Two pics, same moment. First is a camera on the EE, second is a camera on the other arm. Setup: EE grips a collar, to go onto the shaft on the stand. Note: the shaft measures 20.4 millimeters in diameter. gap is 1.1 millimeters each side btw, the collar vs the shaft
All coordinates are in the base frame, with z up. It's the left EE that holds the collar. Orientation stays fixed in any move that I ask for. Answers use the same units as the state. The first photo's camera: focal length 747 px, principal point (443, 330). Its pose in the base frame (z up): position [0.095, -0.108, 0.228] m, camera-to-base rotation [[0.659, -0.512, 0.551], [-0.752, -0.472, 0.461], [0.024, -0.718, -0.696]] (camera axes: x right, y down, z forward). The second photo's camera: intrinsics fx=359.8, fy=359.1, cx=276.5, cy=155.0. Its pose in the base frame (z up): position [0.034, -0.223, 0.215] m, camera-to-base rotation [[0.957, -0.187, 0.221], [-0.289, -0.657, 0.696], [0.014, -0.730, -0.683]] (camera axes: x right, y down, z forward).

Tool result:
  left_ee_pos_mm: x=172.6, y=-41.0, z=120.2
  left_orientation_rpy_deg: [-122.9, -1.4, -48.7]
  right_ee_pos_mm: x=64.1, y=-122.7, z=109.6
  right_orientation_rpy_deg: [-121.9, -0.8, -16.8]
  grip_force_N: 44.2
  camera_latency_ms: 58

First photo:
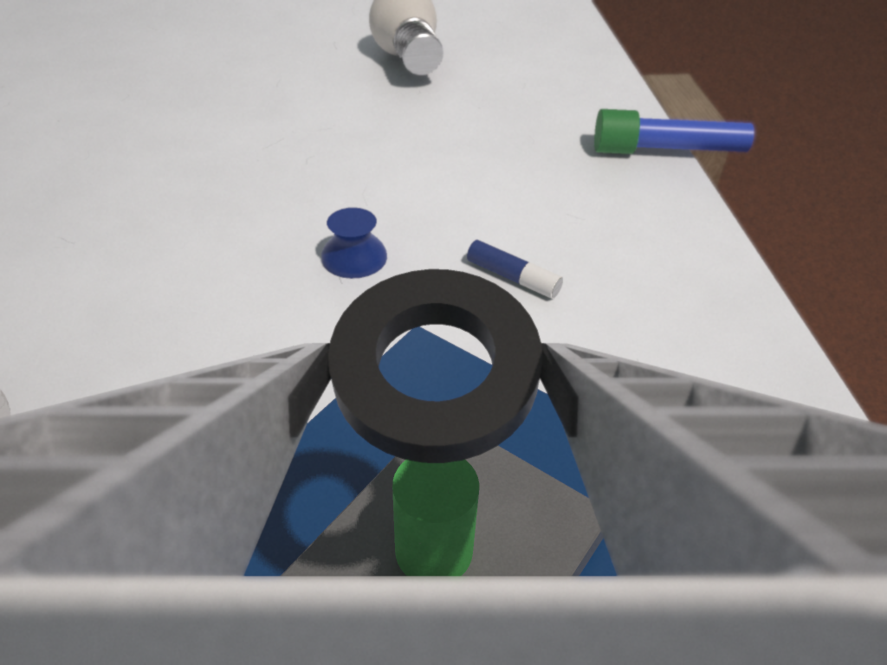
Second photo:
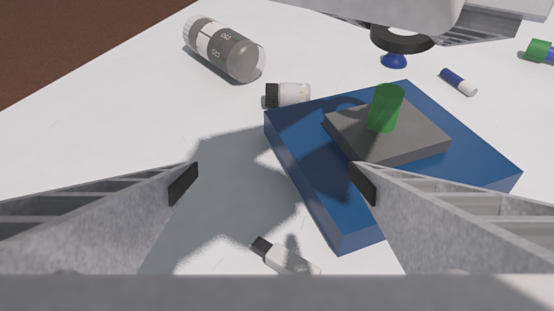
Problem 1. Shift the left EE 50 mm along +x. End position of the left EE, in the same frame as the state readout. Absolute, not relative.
x=222.6, y=-41.0, z=120.2
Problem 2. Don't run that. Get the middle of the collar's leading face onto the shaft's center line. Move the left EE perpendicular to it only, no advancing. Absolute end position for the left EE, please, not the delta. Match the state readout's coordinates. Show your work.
Now at x=172.6, y=-41.0, z=120.2
Move by x=0.6, y=-0.4, z=0.0
x: 172.6 + 0.6 = 173.2
y: -41.0 - 0.4 = -41.4
z: 120.2 + 0.0 = 120.2
Answer: x=173.2, y=-41.4, z=120.2
